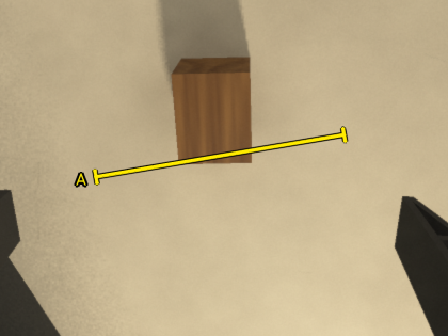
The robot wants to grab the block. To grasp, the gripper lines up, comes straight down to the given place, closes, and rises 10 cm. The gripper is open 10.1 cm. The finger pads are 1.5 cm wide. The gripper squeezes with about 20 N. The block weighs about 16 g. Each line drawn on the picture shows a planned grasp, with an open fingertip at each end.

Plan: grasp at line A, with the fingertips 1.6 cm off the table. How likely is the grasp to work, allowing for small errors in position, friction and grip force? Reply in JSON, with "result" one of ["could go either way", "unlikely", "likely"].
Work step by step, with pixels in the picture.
Open fingertips: [96, 176] and [344, 134]
Way in: clear.
The fingers overlap it by 1.2 cm from their tips.
Width at the pads: 2.7 cm
Once gripped, the pads press on it about 5° from head-on.
Weight: about 16 g
Center of mass: [215, 108], 1.6 cm horizontally from the middle of where it's gripped
The pads can hold that.
Answer: {"result": "likely"}
